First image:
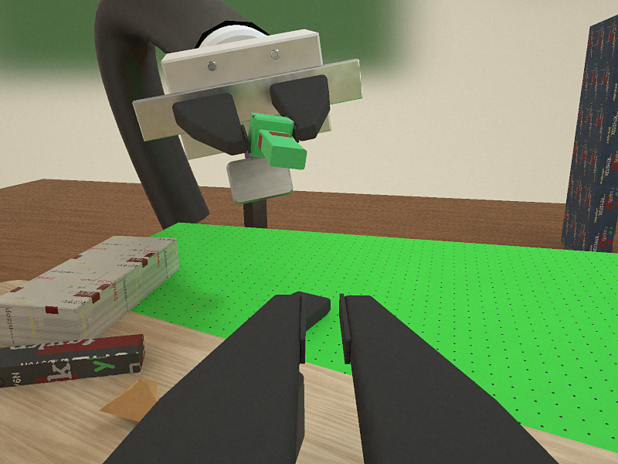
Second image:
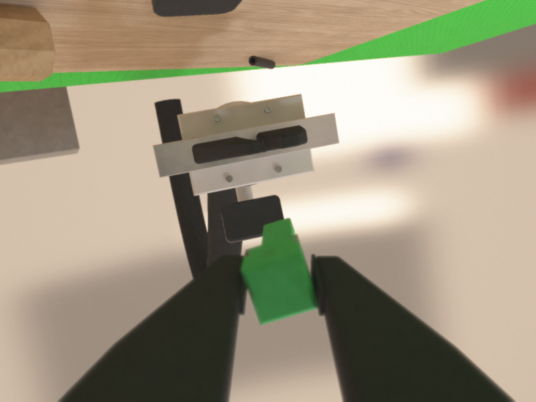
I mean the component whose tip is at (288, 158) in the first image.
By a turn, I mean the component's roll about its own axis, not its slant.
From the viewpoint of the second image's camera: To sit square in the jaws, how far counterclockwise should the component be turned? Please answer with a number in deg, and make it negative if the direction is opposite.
-19
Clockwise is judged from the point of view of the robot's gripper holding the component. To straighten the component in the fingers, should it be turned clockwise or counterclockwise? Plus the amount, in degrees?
19° clockwise
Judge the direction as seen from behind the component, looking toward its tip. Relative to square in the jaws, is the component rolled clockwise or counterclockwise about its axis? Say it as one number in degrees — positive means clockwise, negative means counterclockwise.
-19
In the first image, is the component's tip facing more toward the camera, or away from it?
Toward
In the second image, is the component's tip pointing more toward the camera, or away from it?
Away
